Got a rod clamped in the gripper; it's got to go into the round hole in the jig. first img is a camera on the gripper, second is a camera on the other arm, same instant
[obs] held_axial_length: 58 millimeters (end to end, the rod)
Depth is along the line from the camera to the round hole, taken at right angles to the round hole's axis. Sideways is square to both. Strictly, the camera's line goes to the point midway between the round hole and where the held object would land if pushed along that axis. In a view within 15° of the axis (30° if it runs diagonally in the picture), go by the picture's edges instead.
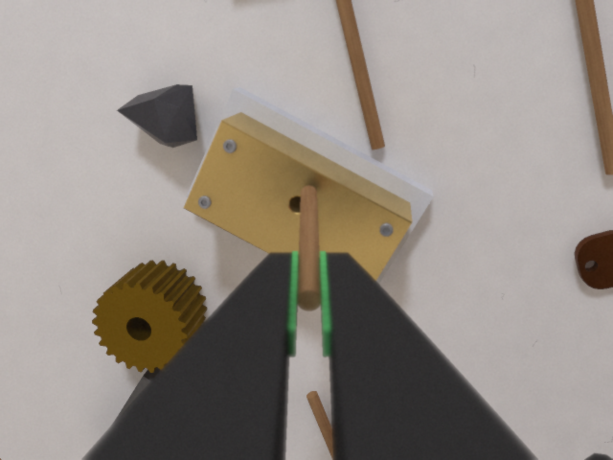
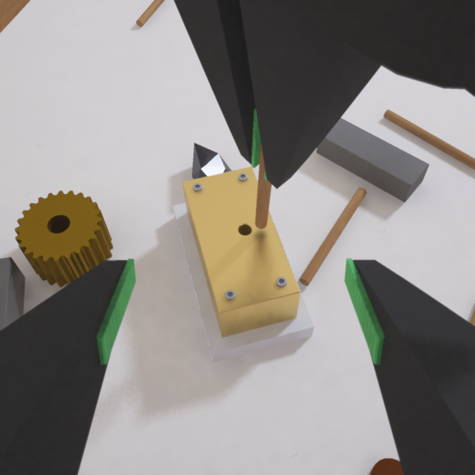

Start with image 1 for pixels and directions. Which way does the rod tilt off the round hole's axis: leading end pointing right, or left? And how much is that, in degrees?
Left, 10 degrees
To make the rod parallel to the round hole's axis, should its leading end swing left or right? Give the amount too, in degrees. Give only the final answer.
Right, 10 degrees
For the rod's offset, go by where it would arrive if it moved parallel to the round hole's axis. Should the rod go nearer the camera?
No
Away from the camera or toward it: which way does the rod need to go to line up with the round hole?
away
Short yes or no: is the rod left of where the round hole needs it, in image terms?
No
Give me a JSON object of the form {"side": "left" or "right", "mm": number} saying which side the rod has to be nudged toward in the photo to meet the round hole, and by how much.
{"side": "left", "mm": 1.1}
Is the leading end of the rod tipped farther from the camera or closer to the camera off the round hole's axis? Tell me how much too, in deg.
Closer, 1 degree
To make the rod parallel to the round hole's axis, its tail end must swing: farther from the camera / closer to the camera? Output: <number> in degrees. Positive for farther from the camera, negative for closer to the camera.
-1
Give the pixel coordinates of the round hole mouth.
[297, 204]
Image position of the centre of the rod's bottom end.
[308, 193]
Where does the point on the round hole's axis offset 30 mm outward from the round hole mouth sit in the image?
[276, 237]
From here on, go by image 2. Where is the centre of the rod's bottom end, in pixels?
[261, 223]
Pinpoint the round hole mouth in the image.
[245, 229]
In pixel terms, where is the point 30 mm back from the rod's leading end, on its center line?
[264, 185]
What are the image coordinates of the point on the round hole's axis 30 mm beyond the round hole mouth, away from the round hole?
[244, 180]
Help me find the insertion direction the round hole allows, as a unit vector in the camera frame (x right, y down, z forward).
[0.02, 0.56, 0.83]
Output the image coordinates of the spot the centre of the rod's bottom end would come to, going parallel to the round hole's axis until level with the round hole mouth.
[260, 229]
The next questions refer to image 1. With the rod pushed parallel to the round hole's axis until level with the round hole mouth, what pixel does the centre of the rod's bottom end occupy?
[310, 189]
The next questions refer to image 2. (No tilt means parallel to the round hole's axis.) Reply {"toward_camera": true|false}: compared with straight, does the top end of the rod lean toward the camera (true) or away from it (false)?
{"toward_camera": true}
